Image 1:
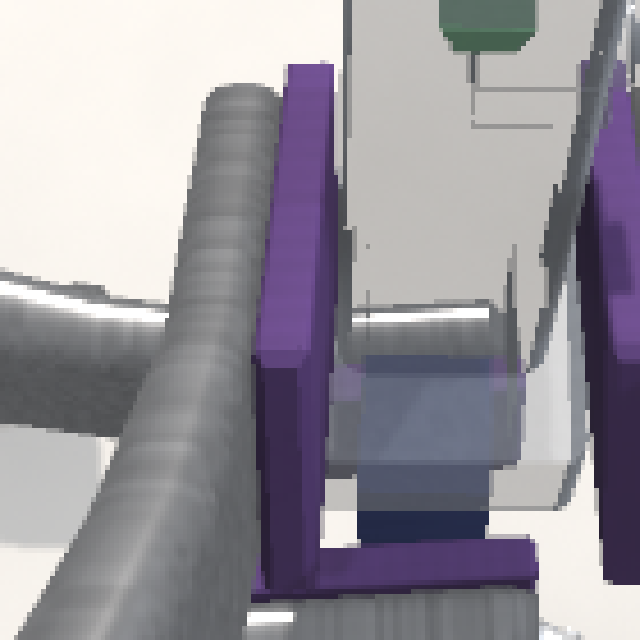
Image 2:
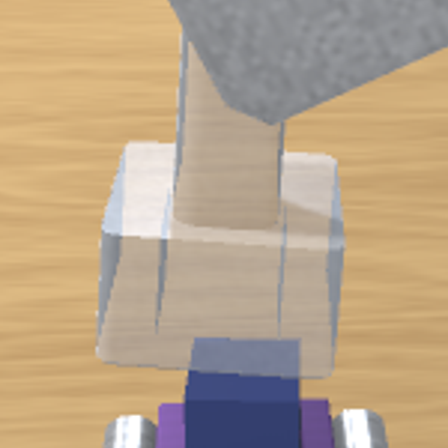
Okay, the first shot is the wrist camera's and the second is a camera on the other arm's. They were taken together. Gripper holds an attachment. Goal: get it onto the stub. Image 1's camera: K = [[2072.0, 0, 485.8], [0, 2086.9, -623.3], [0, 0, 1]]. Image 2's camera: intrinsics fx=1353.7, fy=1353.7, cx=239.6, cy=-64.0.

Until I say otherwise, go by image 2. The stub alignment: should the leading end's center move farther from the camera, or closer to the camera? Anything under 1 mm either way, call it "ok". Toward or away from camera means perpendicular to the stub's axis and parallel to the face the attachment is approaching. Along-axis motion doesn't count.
ok
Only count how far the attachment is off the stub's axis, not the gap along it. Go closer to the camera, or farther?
Closer.
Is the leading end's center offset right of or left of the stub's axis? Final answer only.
Left
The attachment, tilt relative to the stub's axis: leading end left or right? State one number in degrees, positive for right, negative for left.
-5.0
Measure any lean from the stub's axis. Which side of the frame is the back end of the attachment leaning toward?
Right
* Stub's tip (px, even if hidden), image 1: (425, 422)
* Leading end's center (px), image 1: (435, 364)
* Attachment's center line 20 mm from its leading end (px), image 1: (451, 235)
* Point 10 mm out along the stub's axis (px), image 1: (427, 350)
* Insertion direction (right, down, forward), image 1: [-0.03, 0.74, 0.67]
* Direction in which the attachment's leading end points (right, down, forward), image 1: [-0.06, 0.68, 0.73]
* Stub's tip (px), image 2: (243, 368)
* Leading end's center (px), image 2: (219, 314)
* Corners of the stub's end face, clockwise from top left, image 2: (194, 337), (299, 338), (297, 401), (183, 400)
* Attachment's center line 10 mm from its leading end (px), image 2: (227, 183)
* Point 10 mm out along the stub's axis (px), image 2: (240, 241)
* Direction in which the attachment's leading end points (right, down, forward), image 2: [-0.06, 0.97, 0.23]
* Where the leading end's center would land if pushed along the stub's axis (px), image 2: (220, 364)
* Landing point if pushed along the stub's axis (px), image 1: (434, 393)
